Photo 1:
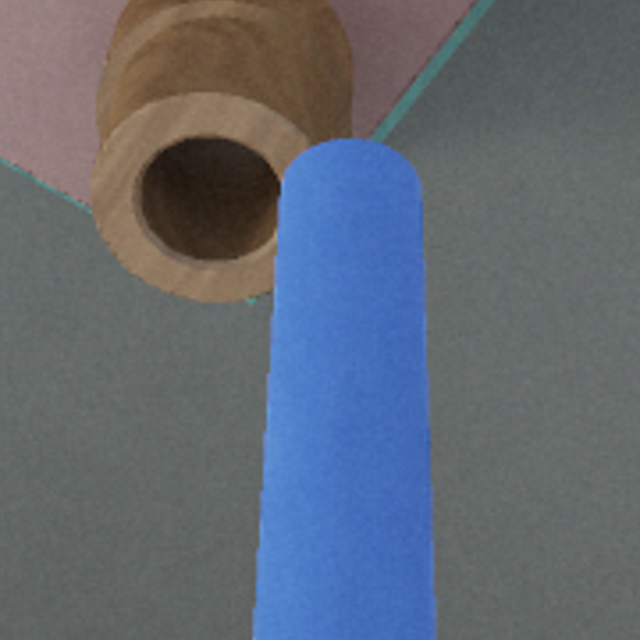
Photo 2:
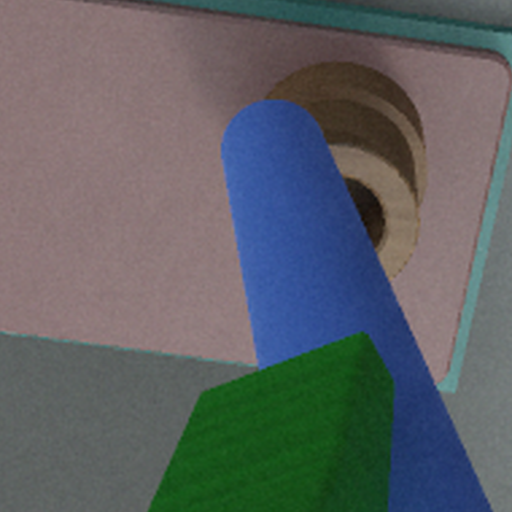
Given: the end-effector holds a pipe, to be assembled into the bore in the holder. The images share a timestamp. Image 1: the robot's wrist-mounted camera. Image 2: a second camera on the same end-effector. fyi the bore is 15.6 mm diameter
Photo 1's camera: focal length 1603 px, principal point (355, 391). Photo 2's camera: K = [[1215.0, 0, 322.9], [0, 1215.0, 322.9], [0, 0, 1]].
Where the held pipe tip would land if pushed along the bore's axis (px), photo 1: (351, 187)
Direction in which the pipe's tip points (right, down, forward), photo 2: [-0.13, -0.42, 0.90]
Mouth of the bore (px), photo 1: (211, 204)
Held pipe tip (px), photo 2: (272, 150)
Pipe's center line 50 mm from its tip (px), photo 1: (345, 578)
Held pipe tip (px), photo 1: (351, 194)
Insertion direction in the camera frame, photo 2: [0.03, -0.50, 0.87]
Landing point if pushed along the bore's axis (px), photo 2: (273, 146)
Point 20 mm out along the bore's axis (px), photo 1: (195, 308)
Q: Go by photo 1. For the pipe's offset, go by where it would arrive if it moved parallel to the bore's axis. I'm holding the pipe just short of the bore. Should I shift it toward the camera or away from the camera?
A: I should shift it away from the camera.
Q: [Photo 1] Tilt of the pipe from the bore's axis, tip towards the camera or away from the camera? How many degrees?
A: Towards, 10.1°
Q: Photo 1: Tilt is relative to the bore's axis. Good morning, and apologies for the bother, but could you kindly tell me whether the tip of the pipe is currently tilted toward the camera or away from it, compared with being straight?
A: Toward
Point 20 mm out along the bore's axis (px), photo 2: (329, 287)
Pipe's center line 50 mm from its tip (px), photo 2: (315, 287)
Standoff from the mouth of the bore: 1.5 mm
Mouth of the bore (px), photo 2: (333, 224)
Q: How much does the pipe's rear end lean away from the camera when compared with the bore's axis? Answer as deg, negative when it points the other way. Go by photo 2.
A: -5.6
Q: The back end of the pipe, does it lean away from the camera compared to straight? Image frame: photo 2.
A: No
